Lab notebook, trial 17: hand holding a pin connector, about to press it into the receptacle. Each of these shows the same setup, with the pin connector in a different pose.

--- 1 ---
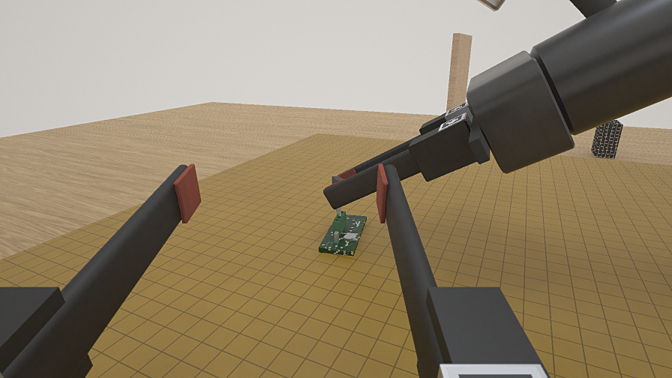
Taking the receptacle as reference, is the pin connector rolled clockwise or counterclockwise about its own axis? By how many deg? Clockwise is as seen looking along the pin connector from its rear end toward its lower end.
23.8° counterclockwise
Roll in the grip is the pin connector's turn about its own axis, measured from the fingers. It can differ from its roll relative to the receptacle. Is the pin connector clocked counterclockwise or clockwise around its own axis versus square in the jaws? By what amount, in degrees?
31.7° counterclockwise
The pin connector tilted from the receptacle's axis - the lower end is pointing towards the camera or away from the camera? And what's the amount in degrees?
9.7° towards
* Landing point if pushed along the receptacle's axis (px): (338, 215)
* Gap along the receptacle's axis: 1.6 mm

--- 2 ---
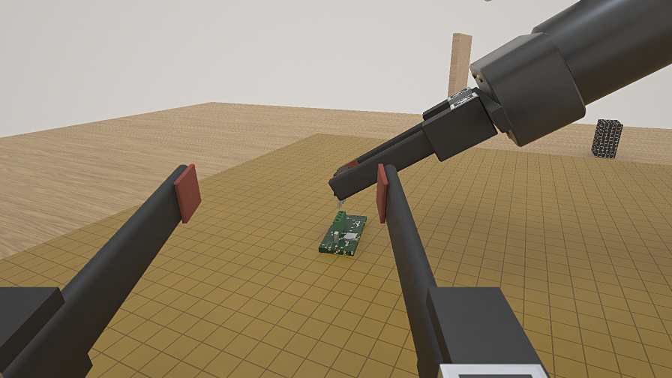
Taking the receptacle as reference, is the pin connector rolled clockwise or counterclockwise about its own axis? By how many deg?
4.7° clockwise
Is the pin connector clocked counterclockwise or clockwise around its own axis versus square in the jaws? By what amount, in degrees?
4.7° clockwise
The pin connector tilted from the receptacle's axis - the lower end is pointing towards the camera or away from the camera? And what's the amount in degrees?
0.4° towards
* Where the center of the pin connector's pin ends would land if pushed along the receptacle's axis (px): (341, 215)
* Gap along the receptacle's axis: 9.4 mm

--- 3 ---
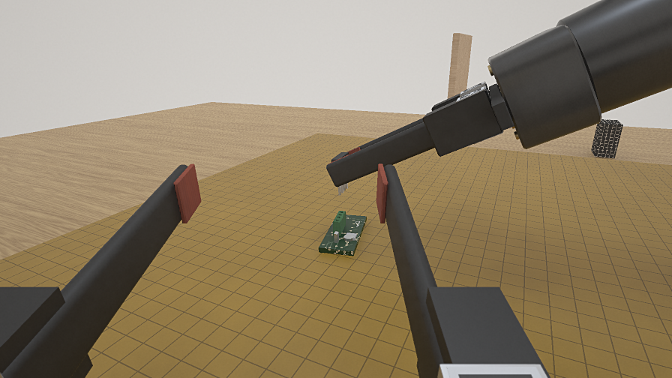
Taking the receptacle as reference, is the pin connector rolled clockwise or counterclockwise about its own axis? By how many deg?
7.2° clockwise
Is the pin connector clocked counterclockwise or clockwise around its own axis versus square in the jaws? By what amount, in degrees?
0.1° clockwise
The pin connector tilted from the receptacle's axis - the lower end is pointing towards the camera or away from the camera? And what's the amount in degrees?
1.3° towards
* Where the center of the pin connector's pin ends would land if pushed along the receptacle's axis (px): (343, 217)
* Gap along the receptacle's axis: 21.7 mm

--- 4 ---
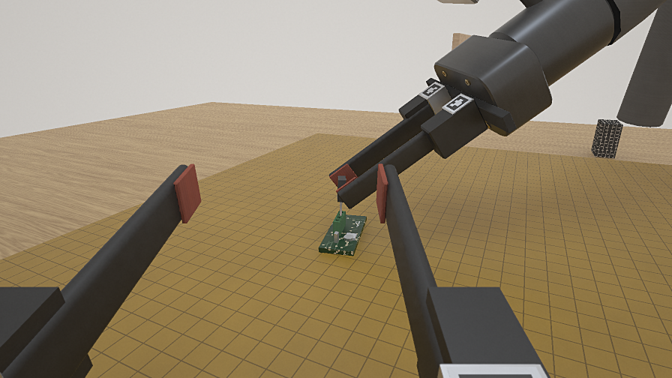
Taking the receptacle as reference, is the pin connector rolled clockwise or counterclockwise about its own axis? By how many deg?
13.0° counterclockwise
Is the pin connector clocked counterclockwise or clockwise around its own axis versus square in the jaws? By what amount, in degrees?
13.0° clockwise
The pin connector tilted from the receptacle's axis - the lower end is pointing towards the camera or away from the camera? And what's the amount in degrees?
9.8° towards
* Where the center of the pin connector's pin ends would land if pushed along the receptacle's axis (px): (340, 214)
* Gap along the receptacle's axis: 1.6 mm

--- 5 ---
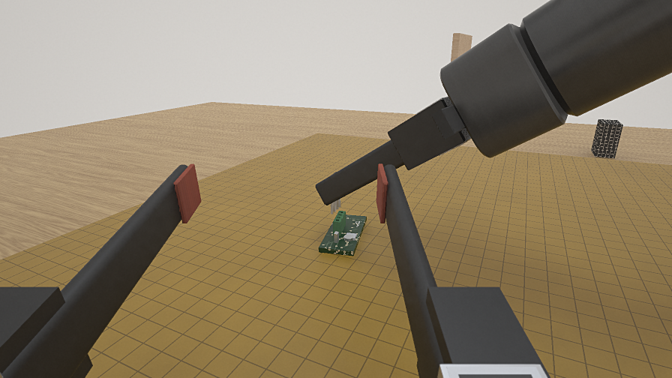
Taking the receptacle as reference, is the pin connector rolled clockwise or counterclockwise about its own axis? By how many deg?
8.9° clockwise
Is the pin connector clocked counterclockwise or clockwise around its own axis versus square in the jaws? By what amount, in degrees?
10.5° counterclockwise
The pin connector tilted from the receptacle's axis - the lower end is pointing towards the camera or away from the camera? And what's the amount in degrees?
2.5° towards
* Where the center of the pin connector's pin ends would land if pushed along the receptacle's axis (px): (336, 217)
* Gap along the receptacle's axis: 6.4 mm

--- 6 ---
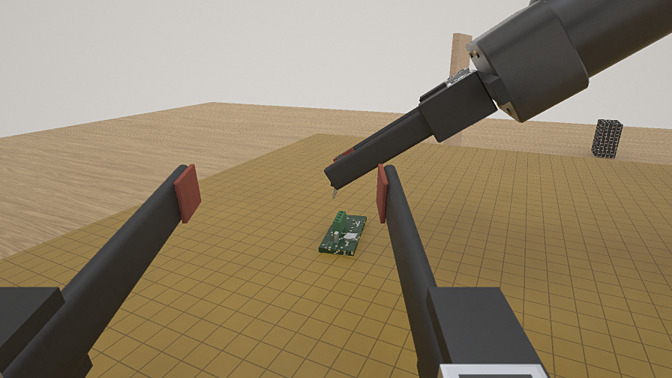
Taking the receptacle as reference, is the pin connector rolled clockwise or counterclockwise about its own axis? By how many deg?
2.0° counterclockwise
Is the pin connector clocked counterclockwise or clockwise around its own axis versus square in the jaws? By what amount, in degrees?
2.6° counterclockwise
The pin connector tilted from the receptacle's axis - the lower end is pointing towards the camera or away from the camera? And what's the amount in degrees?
6.5° away
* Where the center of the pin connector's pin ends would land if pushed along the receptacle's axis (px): (335, 217)
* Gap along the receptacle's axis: 19.8 mm

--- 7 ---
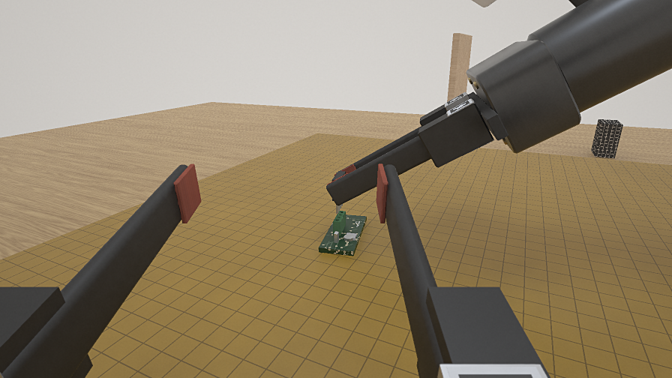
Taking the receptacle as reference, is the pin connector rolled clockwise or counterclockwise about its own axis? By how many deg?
0.0°
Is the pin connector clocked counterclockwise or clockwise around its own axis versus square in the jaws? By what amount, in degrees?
0.0°
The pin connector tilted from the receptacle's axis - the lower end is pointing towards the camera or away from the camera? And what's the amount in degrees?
0.0°
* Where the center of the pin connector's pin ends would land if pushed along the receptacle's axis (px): (339, 215)
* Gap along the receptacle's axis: 5.6 mm

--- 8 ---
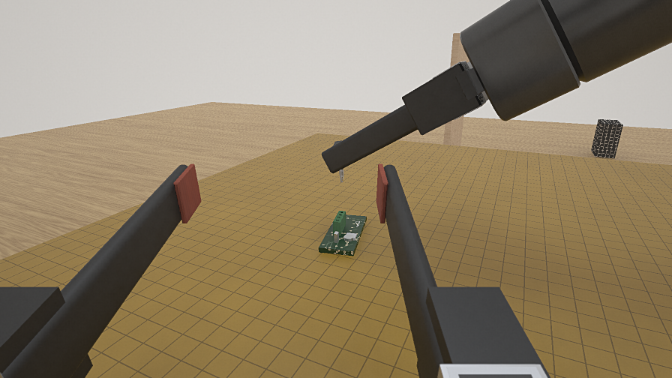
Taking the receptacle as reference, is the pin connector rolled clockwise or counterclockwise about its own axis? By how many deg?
8.1° counterclockwise
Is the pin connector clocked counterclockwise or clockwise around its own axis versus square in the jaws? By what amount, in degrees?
23.2° counterclockwise
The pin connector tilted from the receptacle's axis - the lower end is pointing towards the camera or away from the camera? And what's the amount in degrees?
1.9° towards
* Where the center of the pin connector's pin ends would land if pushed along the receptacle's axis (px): (342, 212)
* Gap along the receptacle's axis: 28.6 mm
